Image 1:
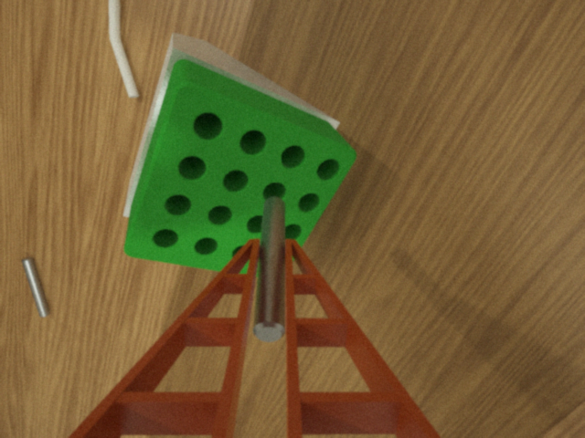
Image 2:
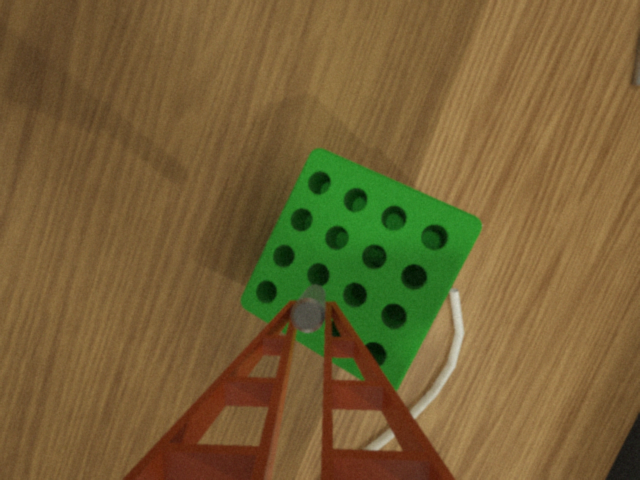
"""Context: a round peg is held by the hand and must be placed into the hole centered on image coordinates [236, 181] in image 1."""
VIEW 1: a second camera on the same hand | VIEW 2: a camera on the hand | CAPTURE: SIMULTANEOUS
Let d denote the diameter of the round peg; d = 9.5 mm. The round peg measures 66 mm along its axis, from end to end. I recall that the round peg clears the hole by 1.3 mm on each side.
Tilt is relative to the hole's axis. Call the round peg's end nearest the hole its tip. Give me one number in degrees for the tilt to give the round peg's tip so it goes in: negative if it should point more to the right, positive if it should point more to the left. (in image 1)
+14°
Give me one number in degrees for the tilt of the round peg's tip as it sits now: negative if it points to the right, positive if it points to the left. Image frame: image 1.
-14°
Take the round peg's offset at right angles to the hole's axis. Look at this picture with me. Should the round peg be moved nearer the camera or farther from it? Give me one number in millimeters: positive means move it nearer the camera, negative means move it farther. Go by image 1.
+4 mm
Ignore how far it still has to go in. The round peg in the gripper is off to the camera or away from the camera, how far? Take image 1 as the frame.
Away from the camera, 4 mm.
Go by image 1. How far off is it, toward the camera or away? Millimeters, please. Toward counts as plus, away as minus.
-4 mm
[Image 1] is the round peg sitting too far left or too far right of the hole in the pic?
too far right
